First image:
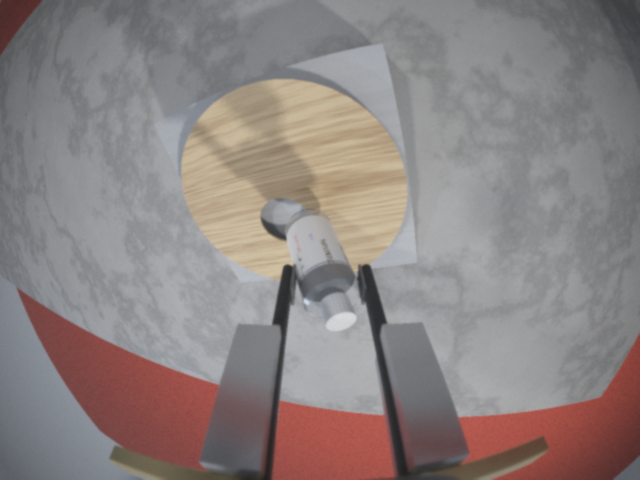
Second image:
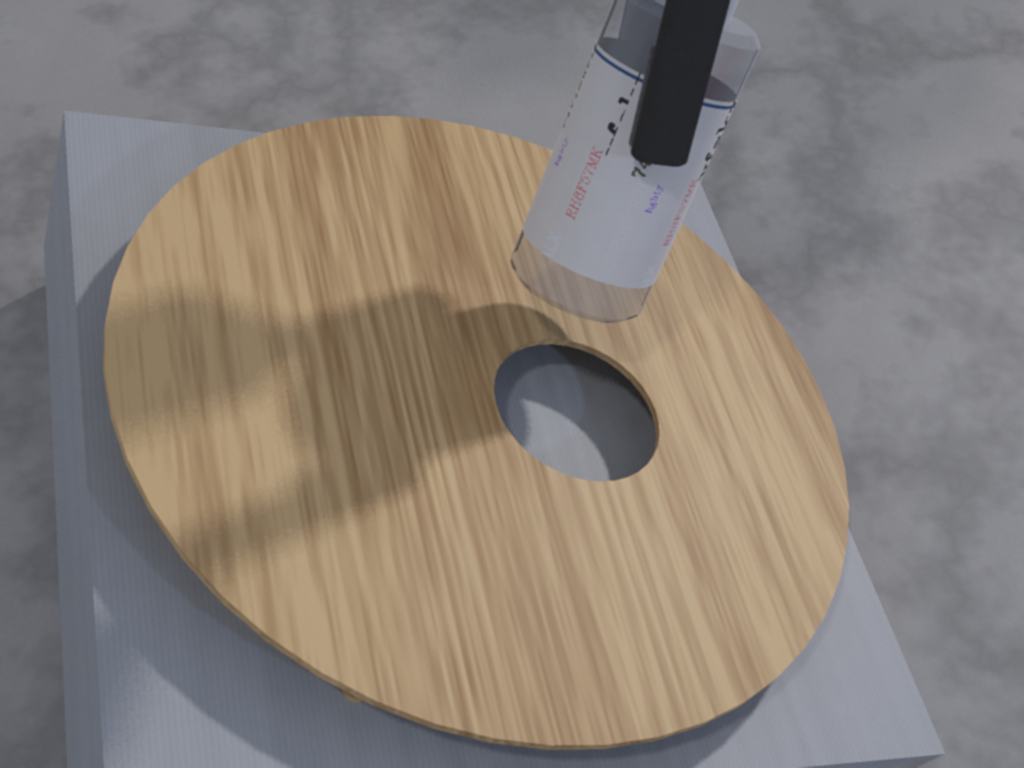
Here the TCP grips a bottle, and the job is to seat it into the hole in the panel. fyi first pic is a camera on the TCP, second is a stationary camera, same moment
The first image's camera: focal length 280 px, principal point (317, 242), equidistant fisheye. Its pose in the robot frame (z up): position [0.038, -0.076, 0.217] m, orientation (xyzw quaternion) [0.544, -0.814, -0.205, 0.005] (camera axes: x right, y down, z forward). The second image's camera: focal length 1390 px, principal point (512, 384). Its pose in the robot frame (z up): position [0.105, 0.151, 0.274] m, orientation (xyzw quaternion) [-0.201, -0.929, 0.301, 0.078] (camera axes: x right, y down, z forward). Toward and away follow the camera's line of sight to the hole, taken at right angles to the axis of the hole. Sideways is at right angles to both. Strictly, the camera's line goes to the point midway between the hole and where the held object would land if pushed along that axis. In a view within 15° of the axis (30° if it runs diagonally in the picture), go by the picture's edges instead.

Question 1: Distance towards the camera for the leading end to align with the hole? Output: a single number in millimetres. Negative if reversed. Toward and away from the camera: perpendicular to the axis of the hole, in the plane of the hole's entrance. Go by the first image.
-12.5
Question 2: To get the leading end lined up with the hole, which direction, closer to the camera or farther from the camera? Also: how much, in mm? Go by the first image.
12.5 mm farther
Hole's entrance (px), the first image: (285, 220)
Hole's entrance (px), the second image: (578, 407)
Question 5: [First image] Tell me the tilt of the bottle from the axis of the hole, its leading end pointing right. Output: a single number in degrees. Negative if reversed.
-20
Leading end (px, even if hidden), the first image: (307, 226)
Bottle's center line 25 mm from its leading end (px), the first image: (316, 251)
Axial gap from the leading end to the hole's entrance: 14.4 mm
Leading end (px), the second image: (573, 291)
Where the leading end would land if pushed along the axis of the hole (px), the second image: (548, 334)
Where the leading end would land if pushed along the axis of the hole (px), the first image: (310, 214)
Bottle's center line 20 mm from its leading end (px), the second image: (608, 207)
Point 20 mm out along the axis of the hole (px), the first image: (278, 238)
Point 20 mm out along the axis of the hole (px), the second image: (615, 348)
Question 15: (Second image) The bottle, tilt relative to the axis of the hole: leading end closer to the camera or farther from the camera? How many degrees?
20° closer
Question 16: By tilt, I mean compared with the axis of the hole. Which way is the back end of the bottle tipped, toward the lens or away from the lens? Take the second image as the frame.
Away from the lens
